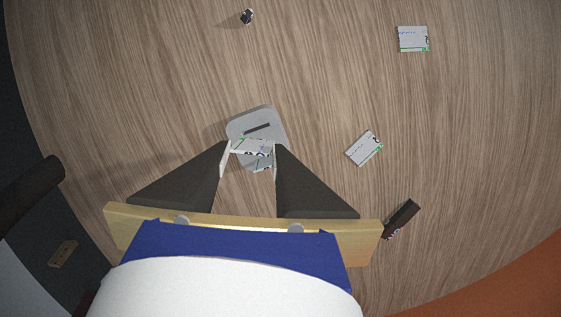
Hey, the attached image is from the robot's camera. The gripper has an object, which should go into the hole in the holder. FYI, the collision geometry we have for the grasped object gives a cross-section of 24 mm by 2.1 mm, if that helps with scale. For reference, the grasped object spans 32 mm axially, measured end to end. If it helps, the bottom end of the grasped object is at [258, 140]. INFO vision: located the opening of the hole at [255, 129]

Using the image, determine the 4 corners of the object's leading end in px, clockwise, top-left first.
[241, 136], [275, 140], [275, 143], [241, 139]
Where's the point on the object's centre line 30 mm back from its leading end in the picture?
[249, 152]
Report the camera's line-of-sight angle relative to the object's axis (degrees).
17°
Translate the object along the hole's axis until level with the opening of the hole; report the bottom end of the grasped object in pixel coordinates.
[262, 124]
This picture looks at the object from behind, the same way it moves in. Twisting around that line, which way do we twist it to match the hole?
Counterclockwise.
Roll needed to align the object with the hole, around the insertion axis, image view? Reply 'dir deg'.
ccw 26
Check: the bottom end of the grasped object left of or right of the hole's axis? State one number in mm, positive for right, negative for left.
4.3
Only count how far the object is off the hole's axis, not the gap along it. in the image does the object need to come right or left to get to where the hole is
left
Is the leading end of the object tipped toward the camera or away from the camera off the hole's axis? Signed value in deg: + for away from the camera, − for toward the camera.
6
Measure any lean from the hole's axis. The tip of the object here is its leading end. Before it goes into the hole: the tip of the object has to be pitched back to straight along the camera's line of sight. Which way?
Toward the lens
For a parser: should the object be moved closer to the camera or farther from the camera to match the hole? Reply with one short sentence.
It should be moved farther from the camera.
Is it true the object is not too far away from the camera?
Yes
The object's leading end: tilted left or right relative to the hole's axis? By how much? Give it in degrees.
Right, 6°
